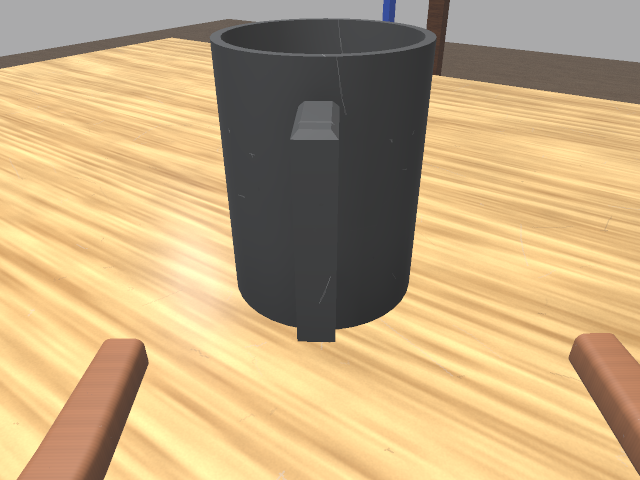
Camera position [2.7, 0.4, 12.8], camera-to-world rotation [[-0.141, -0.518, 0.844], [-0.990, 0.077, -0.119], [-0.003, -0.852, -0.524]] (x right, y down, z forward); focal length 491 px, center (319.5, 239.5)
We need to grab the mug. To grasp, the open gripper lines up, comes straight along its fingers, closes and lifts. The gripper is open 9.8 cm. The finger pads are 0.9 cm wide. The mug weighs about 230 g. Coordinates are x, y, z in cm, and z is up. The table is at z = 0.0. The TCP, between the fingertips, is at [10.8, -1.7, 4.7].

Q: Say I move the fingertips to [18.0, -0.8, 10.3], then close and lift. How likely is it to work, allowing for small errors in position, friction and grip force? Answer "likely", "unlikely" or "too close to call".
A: unlikely
